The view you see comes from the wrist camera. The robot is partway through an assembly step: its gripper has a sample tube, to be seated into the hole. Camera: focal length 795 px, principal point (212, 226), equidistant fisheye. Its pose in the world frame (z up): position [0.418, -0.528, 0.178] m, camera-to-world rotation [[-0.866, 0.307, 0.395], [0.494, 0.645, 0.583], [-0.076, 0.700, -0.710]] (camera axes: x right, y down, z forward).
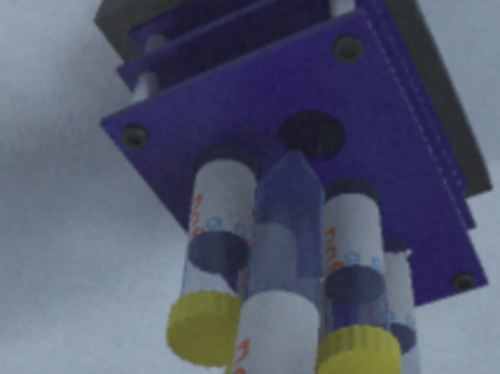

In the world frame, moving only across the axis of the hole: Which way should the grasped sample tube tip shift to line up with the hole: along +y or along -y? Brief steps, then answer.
Move right ≈ 3.4 mm, along [-0.91, 0.42, 0.00]
Move to the far side ≈ 2.0 mm, along [0.42, 0.91, 0.00]
y: 3.4 × 0.42 + 2.0 × 0.91 = 3.2 mm
Final answer: +y
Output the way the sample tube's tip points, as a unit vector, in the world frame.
[-0.05, 0.03, -1.00]
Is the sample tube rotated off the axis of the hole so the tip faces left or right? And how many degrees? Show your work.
Tip at (294, 155)
50 mm back along its center line: (274, 366)
If it were straight, that would be at (292, 368)
The difference has a component of 18.0 px left
At about 6.66 px/mm, that's 18.0 / 6.66 = 2.7 mm
Its tail end leans asin(2.7 / 50) = 3° that way, so its tip points right
Final answer: Right, 3°
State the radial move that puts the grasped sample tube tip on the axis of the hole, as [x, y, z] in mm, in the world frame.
[-2.3, 3.3, 0.0]
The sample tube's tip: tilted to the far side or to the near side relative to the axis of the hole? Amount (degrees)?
0°
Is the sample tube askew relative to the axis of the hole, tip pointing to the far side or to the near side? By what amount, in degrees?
0°
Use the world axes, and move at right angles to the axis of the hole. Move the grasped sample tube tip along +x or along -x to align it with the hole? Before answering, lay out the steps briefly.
Move right ≈ 3.4 mm, along [-0.91, 0.42, 0.00]
Move to the far side ≈ 2.0 mm, along [0.42, 0.91, 0.00]
x: 3.4 × -0.91 + 2.0 × 0.42 = -2.3 mm
Final answer: -x
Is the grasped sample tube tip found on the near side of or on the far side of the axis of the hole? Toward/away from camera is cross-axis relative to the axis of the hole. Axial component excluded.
Near side
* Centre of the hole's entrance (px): (311, 137)
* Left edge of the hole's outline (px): (276, 138)
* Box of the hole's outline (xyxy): [276, 109, 345, 164]
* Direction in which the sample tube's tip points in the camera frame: [0.13, -0.69, 0.71]
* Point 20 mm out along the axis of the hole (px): (312, 204)
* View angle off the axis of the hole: 38°
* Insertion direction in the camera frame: [0.08, -0.70, 0.71]
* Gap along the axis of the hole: 8.1 mm
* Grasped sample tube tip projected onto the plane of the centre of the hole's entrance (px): (294, 130)
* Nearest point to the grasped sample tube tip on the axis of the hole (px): (311, 163)
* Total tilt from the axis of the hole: 3°
